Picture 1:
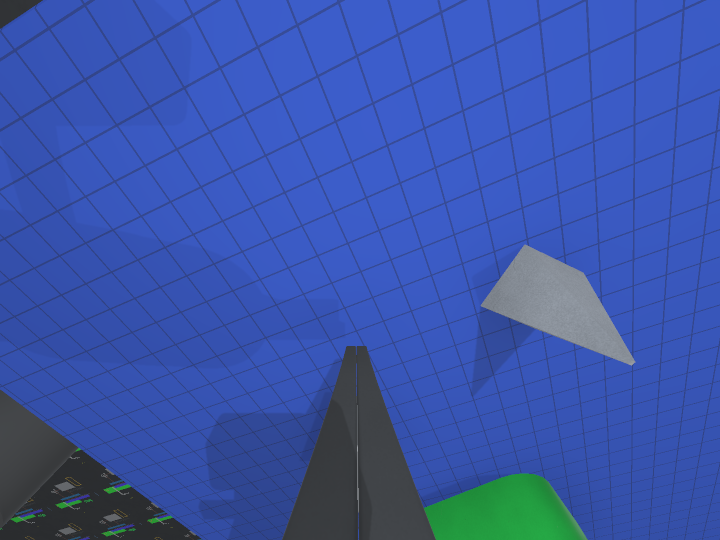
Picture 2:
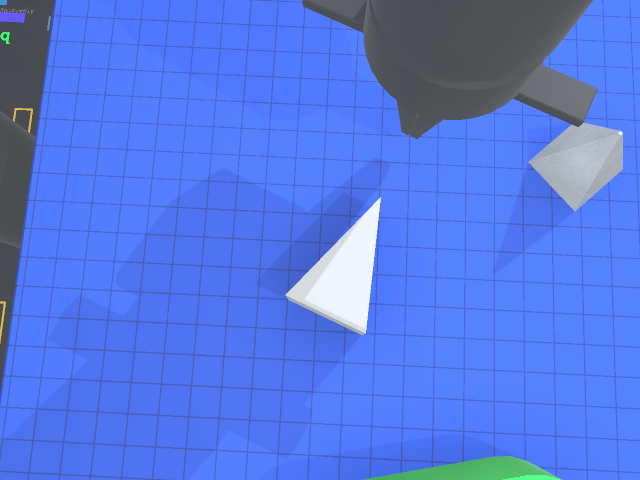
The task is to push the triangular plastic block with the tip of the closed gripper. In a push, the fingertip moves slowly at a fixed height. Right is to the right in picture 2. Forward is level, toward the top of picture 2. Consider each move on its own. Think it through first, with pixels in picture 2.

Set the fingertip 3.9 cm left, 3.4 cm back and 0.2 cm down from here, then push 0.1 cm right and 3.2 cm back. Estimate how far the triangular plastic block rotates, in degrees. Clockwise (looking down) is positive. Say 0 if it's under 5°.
Center of mass: (343, 277)
Path: (341, 190) to (343, 249)
Looking along the push, its line passes 0.1 cm left of the center of mass.
The fingertip meets that side 44° from head-on, so it slides along it, and the force ends up left of the center of mass.
That turns it clockwise.
Answer: 16

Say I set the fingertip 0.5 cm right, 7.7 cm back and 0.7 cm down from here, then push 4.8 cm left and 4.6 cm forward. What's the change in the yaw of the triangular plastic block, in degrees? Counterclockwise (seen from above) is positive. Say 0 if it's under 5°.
Center of mass: (343, 277)
Path: (423, 272) to (333, 188)
Looking along the push, its line passes 3.2 cm right of the center of mass.
Pushing on the right turns it counterclockwise.
Answer: 35

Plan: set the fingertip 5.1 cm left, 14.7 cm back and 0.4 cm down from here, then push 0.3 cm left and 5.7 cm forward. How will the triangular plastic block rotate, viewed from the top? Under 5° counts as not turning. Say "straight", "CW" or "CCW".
Center of mass: (343, 277)
Path: (317, 410) to (311, 297)
Looking along the push, its line passes 1.7 cm left of the center of mass.
Pushing on the left turns it clockwise.
Answer: CW

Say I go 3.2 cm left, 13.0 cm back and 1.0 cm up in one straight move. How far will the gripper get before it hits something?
Path of the gripper's tip: (412, 128) to (357, 376)
Height above the table: 1.6 cm to 2.6 cm
After 5.7 cm, a finger hits the triangular plastic block at (377, 227).
Answer: About 5.7 cm

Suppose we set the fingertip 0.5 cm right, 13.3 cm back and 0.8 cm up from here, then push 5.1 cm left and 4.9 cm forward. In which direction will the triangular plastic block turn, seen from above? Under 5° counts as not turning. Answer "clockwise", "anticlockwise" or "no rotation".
Center of mass: (343, 277)
Path: (432, 383) to (327, 283)
Looking along the push, its line passes 0.8 cm left of the center of mass.
Pushing on the left turns it clockwise.
Answer: clockwise

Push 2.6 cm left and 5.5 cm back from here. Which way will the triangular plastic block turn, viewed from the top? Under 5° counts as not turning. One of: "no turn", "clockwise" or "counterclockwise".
Center of mass: (343, 277)
Path: (412, 128) to (365, 228)
The line of the push goes through the center of mass.
That leaves almost no lever to turn it.
Answer: no turn

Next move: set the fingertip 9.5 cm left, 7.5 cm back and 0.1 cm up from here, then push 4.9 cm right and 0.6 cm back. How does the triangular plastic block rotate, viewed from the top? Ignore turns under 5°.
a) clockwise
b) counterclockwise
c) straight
Center of mass: (343, 277)
Path: (233, 265) to (328, 277)
Looking along the push, its line passes 0.1 cm right of the center of mass.
The fingertip meets that side 37° from head-on, so it slides along it, and the force ends up right of the center of mass.
That turns it counterclockwise.
Answer: b
